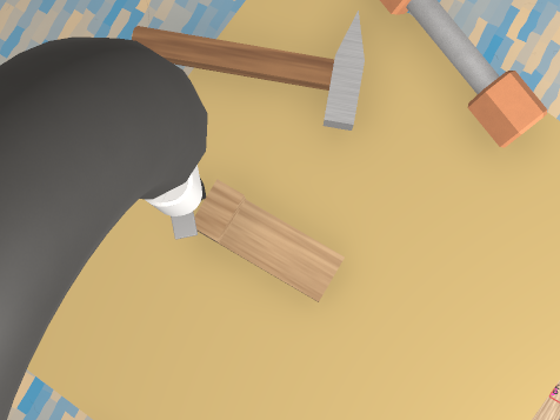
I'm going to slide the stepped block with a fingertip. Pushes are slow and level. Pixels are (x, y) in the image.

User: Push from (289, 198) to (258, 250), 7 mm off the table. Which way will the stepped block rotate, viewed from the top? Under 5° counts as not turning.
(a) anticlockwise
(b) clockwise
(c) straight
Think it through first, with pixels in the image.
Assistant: In the image, it goes mostly down.
The center of mass is at (255, 235).
The push's line passes right of the center of mass.
Pushing down, right of the center of mass, turns it clockwise.
Answer: b
